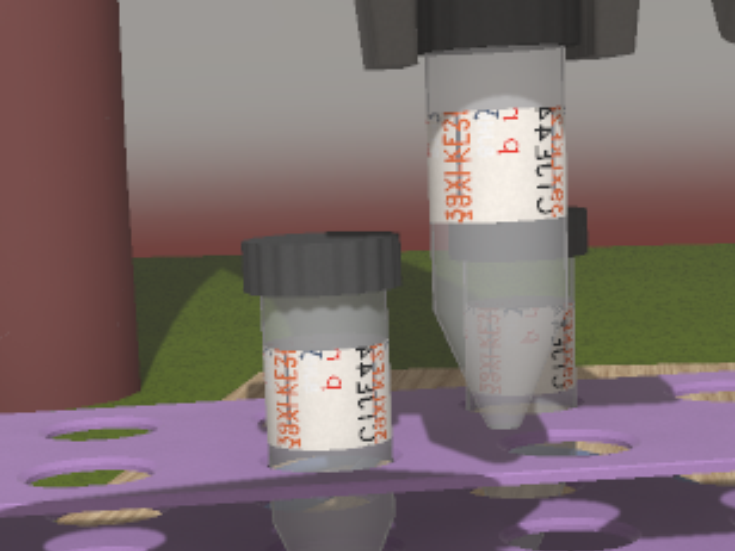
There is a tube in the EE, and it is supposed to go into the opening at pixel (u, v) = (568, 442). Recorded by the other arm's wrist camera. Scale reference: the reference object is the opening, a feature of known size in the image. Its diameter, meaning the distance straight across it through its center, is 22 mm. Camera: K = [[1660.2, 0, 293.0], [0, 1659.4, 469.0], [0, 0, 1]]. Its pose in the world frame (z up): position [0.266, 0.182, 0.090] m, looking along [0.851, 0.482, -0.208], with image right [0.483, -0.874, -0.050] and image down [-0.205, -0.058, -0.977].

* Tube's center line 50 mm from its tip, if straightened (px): (496, 110)
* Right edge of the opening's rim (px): (632, 441)

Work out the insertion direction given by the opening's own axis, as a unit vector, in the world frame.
[0.00, 0.00, -1.00]
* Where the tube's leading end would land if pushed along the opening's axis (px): (504, 469)

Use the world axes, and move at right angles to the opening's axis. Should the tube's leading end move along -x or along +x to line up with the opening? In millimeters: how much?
+x, 24 mm

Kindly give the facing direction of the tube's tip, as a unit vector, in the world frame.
[-0.01, -0.01, -1.00]
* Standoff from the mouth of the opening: 7 mm
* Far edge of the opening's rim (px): (567, 430)
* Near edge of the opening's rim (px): (569, 455)
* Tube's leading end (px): (503, 426)

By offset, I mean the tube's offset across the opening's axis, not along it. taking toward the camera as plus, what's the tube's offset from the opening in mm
+21 mm

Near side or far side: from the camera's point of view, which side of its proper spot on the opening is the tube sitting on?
Near side

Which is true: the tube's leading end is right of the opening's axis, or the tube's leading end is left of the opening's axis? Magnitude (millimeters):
Left, 11 mm

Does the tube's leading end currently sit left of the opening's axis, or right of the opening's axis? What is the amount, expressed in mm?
Left, 11 mm

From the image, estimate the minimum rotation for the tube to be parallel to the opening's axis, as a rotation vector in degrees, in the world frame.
[0, 0, 0]
